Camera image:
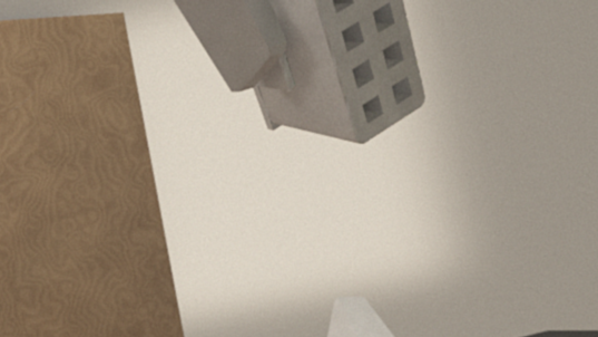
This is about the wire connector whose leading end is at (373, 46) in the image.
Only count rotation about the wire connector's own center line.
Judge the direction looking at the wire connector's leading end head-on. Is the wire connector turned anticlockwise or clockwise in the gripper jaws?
Anticlockwise
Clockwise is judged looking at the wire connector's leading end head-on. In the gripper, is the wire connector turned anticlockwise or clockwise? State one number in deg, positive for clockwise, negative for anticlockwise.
-14
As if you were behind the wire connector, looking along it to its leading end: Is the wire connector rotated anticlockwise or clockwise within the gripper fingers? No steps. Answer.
Clockwise
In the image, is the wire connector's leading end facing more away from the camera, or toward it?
Toward
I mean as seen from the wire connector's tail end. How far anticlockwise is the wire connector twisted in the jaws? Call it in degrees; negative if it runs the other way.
-14
